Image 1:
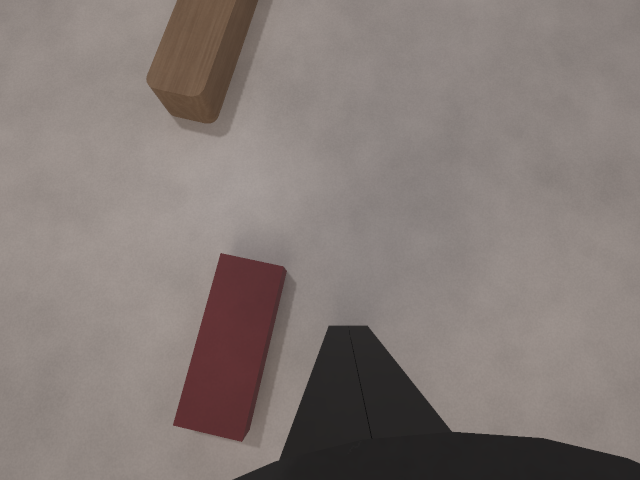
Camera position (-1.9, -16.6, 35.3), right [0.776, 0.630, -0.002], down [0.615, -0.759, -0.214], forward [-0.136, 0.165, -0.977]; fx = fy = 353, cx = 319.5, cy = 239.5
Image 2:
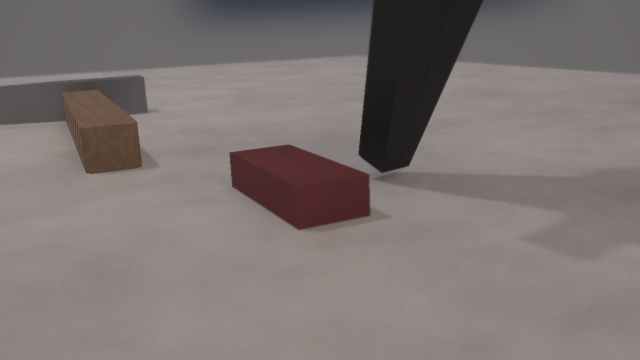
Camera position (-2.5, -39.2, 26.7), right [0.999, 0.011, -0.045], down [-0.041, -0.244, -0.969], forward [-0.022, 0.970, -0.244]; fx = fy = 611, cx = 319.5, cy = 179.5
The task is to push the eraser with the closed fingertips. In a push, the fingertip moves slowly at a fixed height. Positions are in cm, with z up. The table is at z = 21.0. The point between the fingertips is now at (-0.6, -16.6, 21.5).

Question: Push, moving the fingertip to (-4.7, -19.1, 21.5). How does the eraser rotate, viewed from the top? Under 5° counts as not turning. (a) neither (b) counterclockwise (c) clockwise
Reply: b
